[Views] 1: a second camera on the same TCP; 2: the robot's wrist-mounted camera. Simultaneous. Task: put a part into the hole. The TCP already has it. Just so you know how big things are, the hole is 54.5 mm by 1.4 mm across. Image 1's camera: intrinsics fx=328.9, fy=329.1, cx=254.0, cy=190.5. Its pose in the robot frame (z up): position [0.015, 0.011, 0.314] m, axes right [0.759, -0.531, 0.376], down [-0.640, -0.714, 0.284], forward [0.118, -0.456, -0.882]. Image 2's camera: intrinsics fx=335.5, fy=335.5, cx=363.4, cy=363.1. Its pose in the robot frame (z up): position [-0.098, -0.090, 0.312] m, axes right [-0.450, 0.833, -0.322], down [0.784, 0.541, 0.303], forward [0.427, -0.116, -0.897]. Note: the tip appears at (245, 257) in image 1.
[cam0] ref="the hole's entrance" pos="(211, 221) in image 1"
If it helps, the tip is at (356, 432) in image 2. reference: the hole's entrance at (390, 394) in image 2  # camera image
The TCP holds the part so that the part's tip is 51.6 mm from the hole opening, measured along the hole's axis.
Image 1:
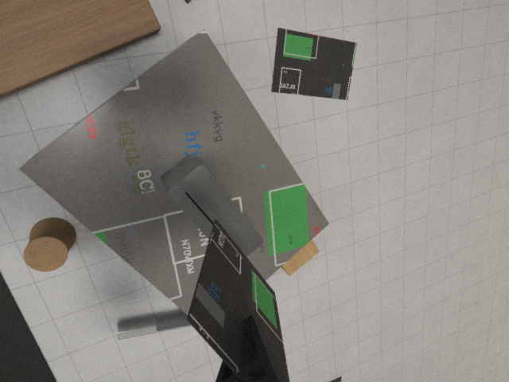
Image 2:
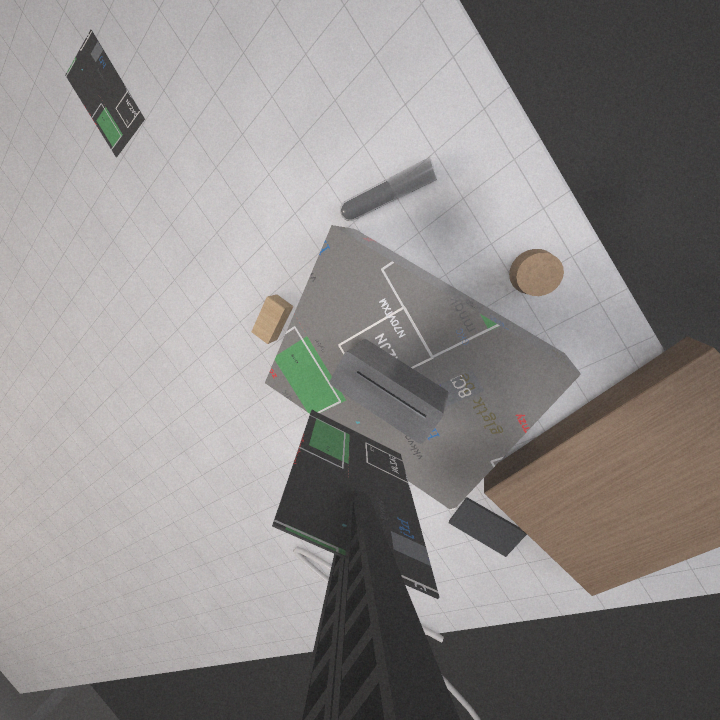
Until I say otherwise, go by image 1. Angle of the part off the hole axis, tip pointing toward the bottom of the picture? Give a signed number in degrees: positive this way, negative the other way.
4
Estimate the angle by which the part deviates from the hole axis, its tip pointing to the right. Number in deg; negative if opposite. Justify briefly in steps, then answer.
Tip at (245, 257)
50 mm back along its center line: (246, 311)
If it were straight, that would be at (288, 313)
The difference has a component of 41.1 px to the left
At about 2.35 px/mm, that's 41.1 / 2.35 = 17.5 mm
Its back end leans asin(17.5 / 50) = 20° that way, so its tip points to the right
Answer: 20
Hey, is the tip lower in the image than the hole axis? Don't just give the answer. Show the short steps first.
Tip at (245, 257), hole at (211, 221)
Gap along the axis ≈ 51.6 mm
Pushed straight in, it lands at (219, 222)
Its miss has a component of 1.6 px toward the bottom of the picture
Scale that way ≈ 1.36 px/mm
Offset = 1.6 / 1.36 = 1.2 mm
Answer: yes
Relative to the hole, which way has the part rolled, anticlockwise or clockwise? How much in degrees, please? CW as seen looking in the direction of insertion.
0°
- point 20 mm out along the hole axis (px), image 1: (219, 233)
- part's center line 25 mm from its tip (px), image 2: (357, 456)
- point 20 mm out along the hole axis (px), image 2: (382, 406)
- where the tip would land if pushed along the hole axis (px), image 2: (383, 395)
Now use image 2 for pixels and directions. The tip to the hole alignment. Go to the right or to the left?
right
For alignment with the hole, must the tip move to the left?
no
